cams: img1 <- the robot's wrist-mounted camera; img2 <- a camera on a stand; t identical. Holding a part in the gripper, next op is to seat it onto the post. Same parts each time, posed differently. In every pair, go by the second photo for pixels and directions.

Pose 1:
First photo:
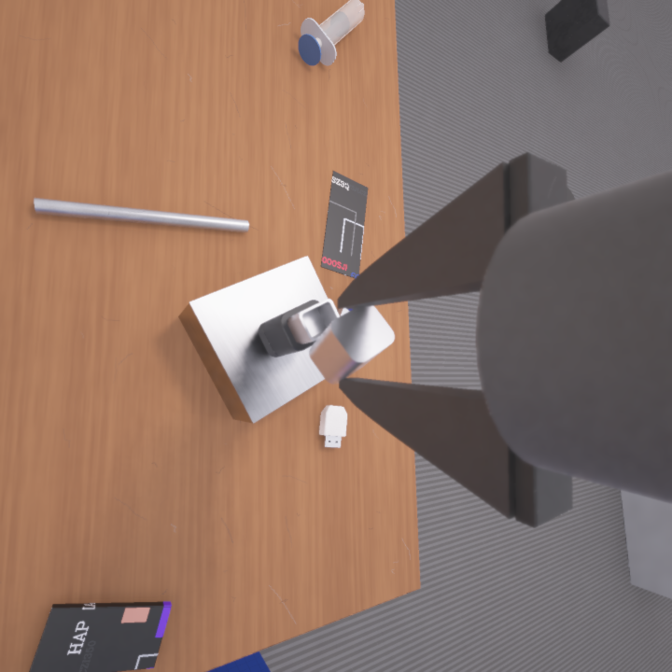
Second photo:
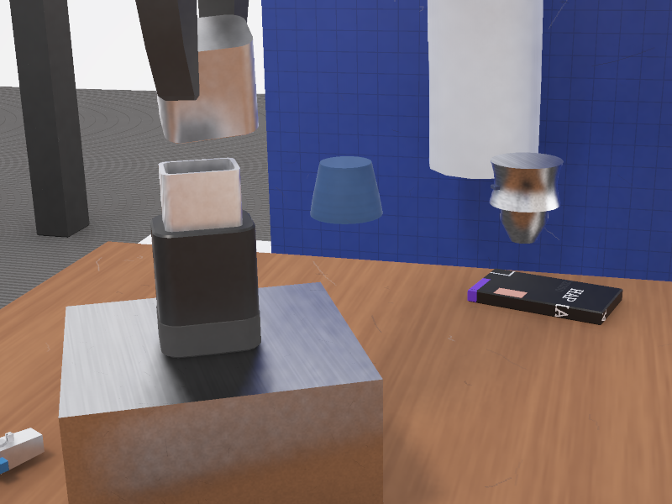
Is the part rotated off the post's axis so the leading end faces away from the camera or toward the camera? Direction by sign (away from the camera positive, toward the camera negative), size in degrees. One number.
+18
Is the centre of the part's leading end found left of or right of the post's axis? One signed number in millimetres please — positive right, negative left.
+4
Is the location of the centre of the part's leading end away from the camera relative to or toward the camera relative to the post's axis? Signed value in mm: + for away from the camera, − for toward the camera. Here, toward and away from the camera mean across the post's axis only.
+20
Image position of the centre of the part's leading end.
[208, 121]
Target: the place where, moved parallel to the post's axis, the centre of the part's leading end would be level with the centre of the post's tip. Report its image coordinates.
[210, 150]
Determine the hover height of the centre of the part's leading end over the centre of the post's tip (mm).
9

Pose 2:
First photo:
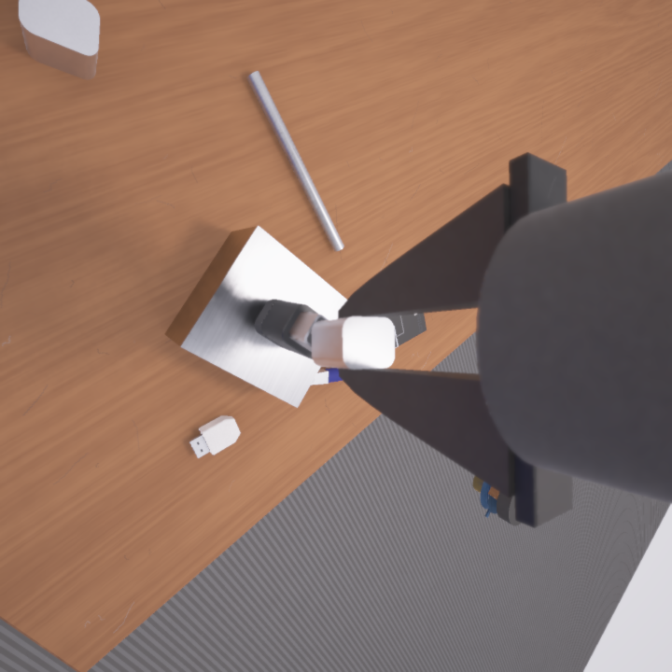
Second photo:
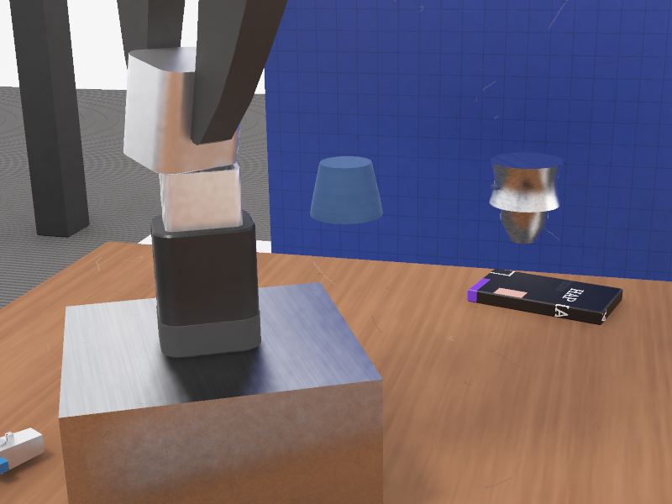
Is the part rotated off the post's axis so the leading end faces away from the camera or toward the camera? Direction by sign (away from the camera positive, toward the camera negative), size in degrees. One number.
+7
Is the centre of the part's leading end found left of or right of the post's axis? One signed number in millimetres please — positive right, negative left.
-5
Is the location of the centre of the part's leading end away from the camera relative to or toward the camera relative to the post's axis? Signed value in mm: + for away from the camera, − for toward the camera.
0
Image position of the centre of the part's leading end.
[180, 156]
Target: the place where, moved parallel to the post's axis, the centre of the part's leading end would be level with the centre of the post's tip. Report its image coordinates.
[181, 167]
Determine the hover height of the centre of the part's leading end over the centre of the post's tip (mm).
3
